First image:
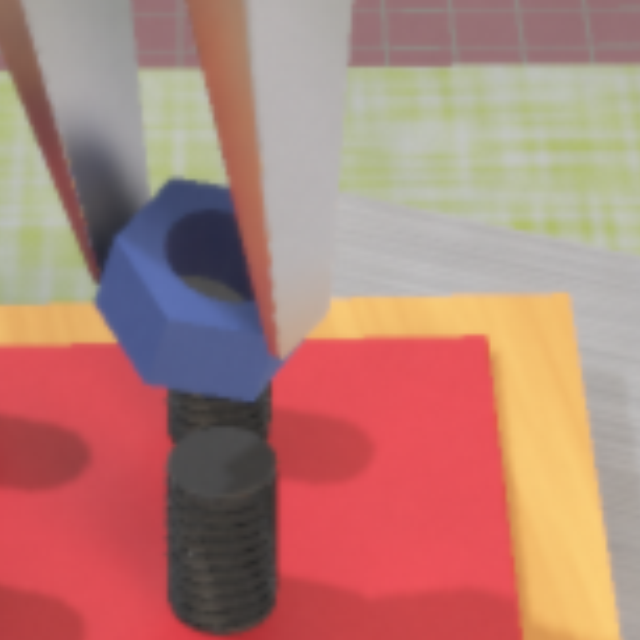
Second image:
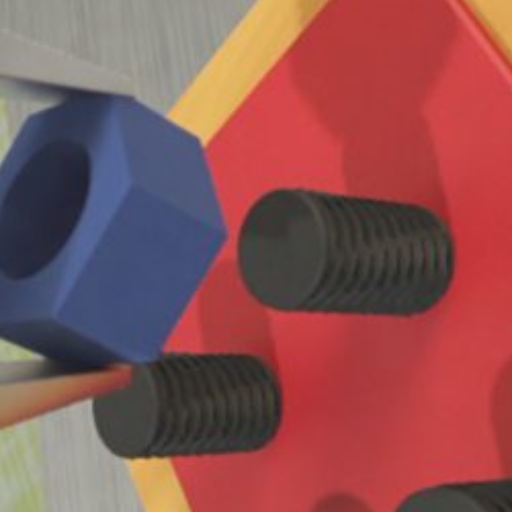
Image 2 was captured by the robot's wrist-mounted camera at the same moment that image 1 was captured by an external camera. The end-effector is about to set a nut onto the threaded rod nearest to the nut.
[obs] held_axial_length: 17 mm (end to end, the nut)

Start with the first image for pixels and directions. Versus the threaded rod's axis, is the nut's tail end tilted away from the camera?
No
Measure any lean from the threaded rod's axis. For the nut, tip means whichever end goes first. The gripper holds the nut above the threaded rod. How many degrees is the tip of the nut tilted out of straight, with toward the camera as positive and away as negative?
-11°
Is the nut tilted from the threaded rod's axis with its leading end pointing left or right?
Left
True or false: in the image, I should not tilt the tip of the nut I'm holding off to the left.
True
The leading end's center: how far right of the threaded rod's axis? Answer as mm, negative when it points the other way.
-3.5
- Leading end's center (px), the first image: [199, 322]
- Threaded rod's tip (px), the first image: [221, 459]
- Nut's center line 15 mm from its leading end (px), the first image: [221, 263]
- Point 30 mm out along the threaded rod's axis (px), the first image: [220, 321]
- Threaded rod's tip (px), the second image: [277, 248]
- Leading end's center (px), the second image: [134, 254]
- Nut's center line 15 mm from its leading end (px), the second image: [51, 213]
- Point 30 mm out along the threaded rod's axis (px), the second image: [126, 234]
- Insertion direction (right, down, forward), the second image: [0.82, 0.08, 0.56]
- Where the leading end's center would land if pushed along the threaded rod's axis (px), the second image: [286, 266]
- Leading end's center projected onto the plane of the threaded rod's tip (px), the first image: [201, 460]
